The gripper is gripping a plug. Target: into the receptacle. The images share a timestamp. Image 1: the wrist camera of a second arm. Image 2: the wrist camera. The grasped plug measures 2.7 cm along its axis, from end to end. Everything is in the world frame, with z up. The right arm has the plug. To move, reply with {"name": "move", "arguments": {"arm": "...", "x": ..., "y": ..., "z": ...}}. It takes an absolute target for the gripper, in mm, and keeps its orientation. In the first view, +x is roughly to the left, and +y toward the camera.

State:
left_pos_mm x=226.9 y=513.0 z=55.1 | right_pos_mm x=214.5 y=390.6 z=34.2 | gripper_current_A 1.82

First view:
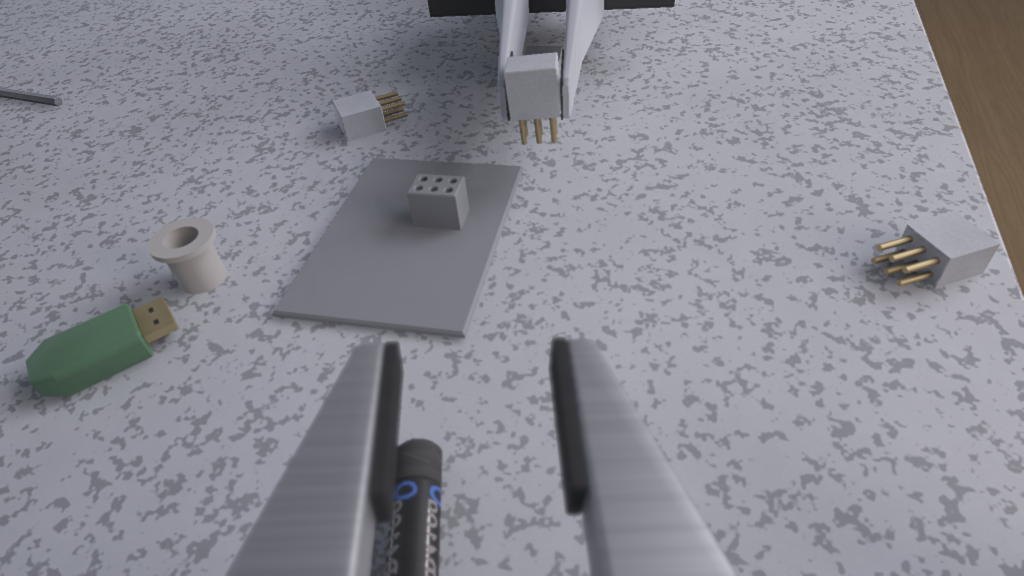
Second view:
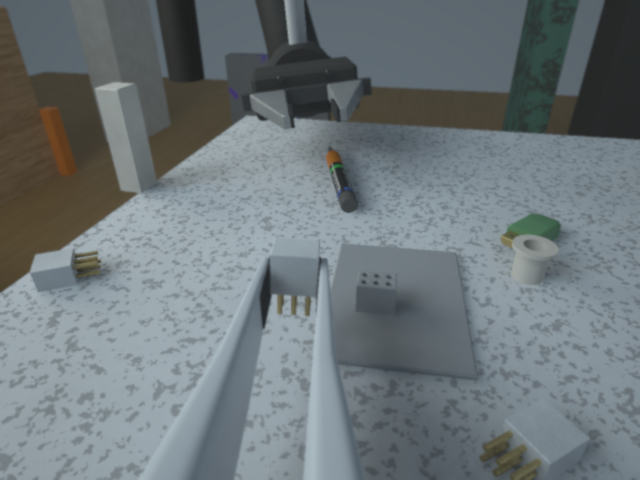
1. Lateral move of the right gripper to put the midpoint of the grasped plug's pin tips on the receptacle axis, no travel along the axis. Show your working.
Now at x=214.5 y=390.6 z=34.2
Move by x=34.7 y=20.1 z=0.0
x: 214.5 + 34.7 = 249.2
y: 390.6 + 20.1 = 410.7
z: 34.2 + 0.0 = 34.2
Answer: {"name": "move", "arguments": {"arm": "right", "x": 249.2, "y": 410.7, "z": 34.2}}
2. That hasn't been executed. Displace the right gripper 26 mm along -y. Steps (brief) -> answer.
Now at x=214.5 y=390.6 z=34.2
Move by x=0.0 y=-26.0 z=0.0
x: 214.5 + 0.0 = 214.5
y: 390.6 - 26.0 = 364.6
z: 34.2 + 0.0 = 34.2
Answer: {"name": "move", "arguments": {"arm": "right", "x": 214.5, "y": 364.6, "z": 34.2}}
